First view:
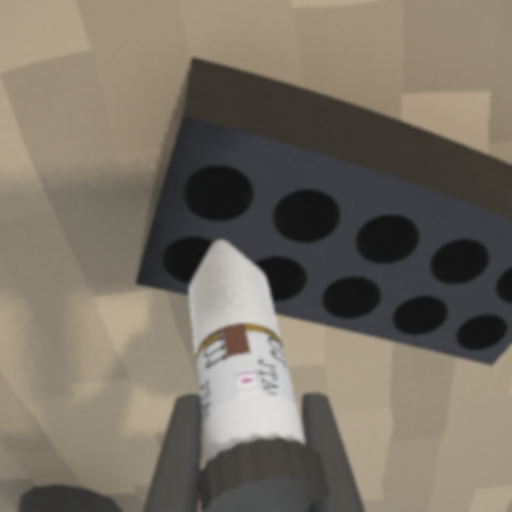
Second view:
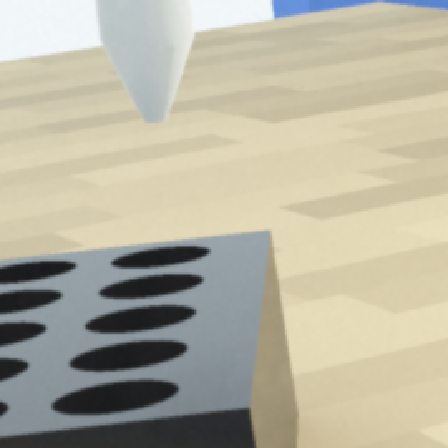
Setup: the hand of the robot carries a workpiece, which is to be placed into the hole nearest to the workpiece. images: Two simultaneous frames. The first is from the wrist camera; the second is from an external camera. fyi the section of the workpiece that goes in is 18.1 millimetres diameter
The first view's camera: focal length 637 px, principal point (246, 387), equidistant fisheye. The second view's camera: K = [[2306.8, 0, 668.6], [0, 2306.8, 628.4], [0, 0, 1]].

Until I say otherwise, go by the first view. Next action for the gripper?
Swing the workpiece's rear end 7° left and 3° to the far side, pivoting on its tip. Move the workpiece 1.1 mm left and 3.2 mm to the far side. Then slide it straight in.
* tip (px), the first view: (220, 247)
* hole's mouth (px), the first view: (218, 194)
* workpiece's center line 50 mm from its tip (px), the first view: (248, 406)
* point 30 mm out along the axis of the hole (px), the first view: (215, 264)
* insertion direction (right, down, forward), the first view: [-0.01, -0.80, 0.60]
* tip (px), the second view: (155, 119)
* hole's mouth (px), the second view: (160, 257)
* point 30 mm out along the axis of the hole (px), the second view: (135, 106)
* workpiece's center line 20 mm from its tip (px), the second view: (144, 17)
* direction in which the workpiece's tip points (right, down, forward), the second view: [-0.01, 0.89, 0.46]
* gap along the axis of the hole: 27.1 mm
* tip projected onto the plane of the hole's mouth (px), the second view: (177, 255)
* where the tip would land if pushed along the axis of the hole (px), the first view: (222, 185)
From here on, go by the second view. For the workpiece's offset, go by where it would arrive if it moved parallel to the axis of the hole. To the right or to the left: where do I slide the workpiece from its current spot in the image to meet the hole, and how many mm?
To the left, 3.3 mm
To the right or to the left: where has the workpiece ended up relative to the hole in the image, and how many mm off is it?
To the right, 3.3 mm
